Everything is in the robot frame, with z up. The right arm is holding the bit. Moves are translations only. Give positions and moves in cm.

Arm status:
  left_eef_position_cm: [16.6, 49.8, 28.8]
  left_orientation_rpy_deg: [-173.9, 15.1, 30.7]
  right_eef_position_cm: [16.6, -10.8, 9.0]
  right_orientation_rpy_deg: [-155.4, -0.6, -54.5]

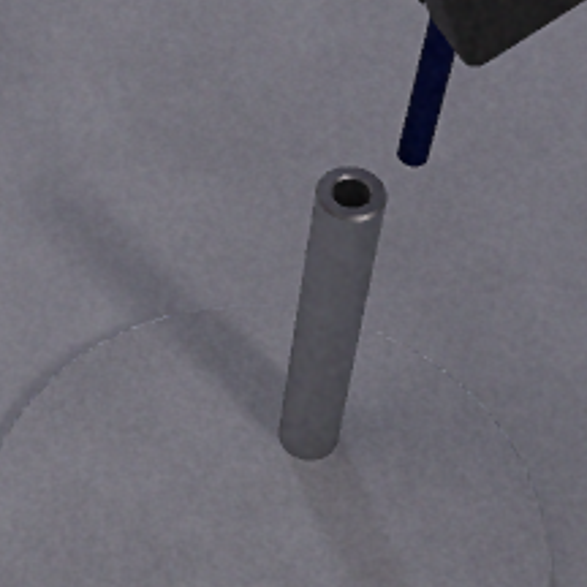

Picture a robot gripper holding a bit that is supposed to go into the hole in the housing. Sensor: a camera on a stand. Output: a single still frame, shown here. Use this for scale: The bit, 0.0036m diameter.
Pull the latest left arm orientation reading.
[-173.9, 15.1, 30.7]
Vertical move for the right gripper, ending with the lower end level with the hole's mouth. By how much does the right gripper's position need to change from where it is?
[0.0, 0.0, -0.2]
